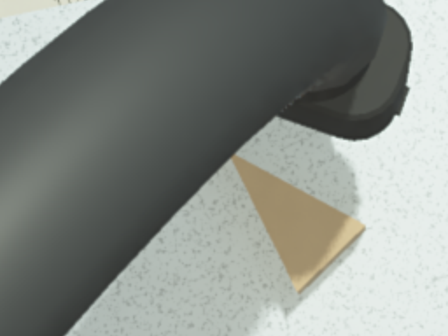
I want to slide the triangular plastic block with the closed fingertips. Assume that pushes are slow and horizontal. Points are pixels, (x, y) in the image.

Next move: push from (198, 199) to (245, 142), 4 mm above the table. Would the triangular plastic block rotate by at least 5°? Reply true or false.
true
